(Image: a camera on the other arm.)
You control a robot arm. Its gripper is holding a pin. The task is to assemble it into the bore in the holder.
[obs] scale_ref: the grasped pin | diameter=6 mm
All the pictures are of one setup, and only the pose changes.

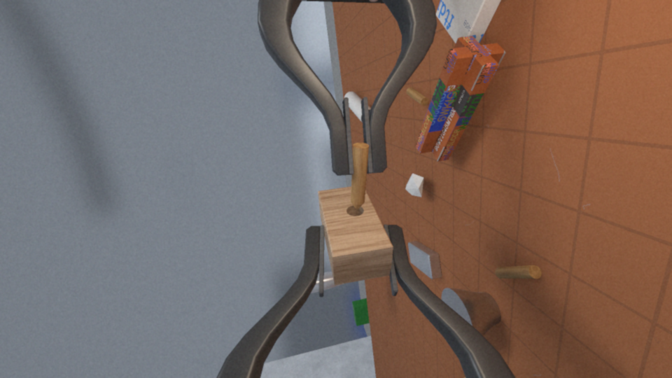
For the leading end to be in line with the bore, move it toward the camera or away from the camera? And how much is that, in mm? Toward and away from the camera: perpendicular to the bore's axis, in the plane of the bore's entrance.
Toward, 1.5 mm

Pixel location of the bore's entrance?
(355, 210)

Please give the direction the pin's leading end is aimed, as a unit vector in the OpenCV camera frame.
[-0.01, 0.87, 0.50]

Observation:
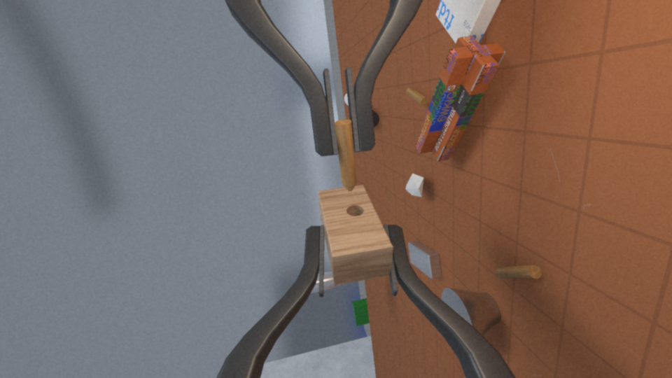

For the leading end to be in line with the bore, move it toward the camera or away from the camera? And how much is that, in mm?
Away, 0.4 mm

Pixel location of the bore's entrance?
(355, 210)

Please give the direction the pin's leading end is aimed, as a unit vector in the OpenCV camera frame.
[0.12, 0.85, 0.52]
